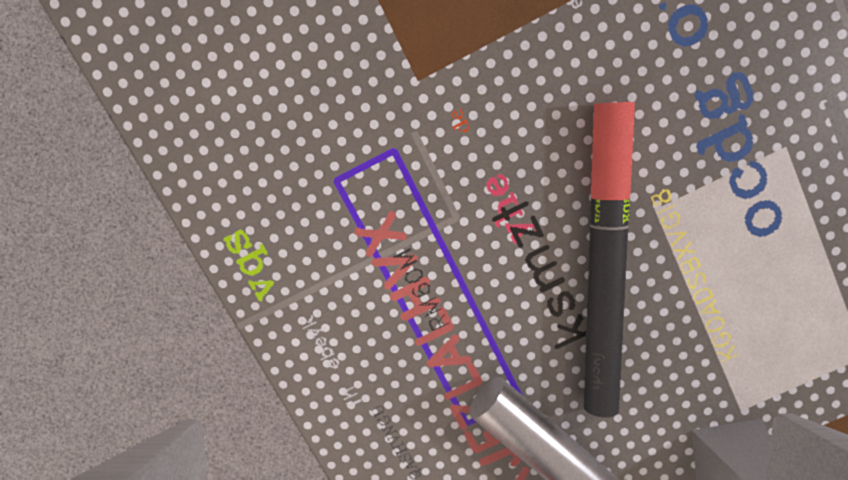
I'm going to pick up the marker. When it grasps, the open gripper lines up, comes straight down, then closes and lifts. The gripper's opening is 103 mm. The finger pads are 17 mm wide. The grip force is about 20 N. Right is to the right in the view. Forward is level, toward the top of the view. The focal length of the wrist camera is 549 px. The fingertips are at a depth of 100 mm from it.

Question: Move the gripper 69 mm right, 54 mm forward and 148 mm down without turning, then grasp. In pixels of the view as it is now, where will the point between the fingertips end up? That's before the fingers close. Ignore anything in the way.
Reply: [615, 139]

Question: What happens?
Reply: It's held firmly, and lifts cleanly.

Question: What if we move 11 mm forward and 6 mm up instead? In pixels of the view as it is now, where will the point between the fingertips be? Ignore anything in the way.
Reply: [491, 420]
